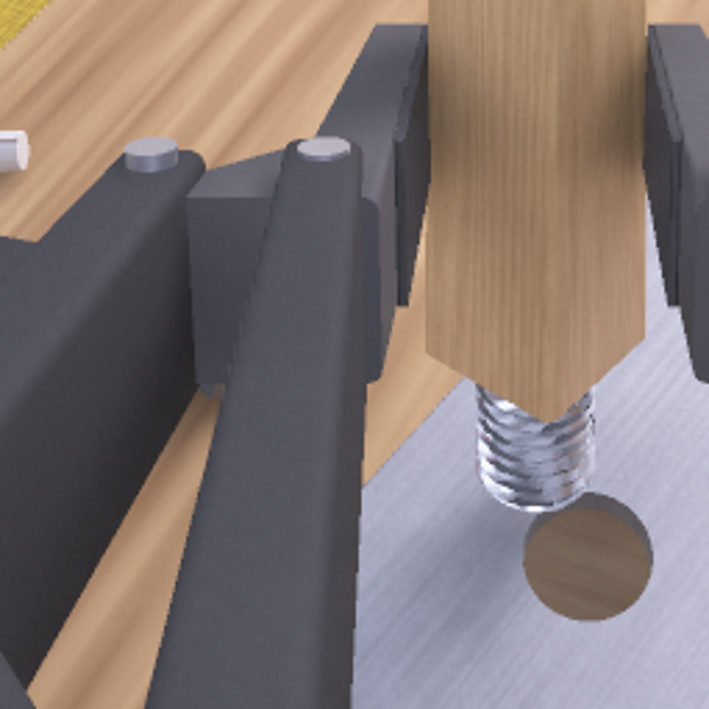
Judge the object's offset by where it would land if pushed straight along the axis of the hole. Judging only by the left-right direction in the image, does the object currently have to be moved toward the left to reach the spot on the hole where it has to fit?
No
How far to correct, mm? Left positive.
-7.3 mm
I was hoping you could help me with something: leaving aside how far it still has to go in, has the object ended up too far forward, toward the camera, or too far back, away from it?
back
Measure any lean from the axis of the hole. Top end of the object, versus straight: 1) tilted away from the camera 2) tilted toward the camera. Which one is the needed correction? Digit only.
2
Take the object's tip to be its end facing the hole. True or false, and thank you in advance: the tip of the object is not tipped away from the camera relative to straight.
True
